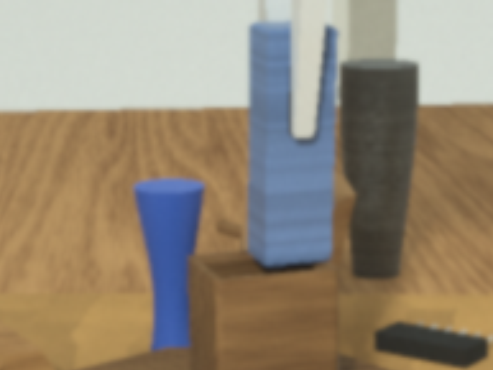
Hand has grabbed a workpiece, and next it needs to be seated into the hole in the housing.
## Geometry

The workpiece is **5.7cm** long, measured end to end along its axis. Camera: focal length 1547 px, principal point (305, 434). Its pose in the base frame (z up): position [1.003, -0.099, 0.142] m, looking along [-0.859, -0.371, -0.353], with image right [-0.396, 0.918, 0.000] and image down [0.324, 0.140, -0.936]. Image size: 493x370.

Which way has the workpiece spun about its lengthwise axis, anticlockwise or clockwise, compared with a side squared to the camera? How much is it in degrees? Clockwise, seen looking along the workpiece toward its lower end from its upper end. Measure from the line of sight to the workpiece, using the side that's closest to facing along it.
21.9° anticlockwise
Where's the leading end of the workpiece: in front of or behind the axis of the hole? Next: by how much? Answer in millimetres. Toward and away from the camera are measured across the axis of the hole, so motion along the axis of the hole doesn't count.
Can't tell exactly from this view: somewhere between 7.0 mm in front and 4.0 mm behind. I'd look again from closer, or from another side.
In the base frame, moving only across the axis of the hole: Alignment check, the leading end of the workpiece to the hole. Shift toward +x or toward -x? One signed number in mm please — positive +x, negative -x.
+4.5
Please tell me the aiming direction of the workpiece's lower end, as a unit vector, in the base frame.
[-0.04, -0.04, -1.00]
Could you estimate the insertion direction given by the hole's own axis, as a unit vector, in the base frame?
[0.00, 0.00, -1.00]
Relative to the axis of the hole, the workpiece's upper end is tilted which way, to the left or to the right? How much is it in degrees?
1.2° right
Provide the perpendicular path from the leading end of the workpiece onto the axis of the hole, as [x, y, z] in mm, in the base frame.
[4.5, -5.4, 0.0]
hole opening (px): (261, 262)
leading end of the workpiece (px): (289, 258)
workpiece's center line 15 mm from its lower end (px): (290, 199)
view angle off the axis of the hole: 75.7°
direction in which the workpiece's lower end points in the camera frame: [-0.02, 0.92, 0.40]
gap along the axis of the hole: 0.4 mm
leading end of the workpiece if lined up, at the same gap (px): (261, 260)
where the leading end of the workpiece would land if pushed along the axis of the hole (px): (289, 260)
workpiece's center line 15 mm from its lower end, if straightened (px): (289, 198)
